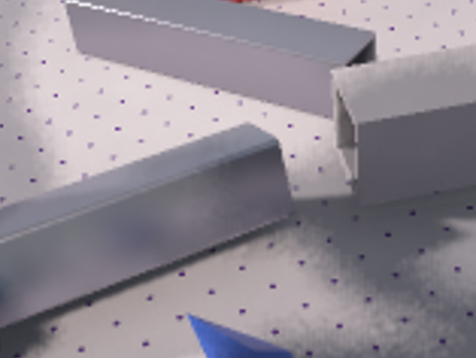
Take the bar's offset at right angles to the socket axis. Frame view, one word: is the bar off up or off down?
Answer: down

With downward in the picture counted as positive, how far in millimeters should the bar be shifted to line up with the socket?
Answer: -3.7 mm

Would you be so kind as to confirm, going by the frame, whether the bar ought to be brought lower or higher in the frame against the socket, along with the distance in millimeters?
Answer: Higher, 3.7 mm

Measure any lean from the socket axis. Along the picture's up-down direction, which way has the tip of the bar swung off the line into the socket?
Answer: Upward

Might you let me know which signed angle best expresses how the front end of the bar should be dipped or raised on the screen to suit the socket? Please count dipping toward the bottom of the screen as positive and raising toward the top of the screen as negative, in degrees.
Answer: +8.9°

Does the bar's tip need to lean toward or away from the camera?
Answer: It needs to lean toward the camera.

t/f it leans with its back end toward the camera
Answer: true
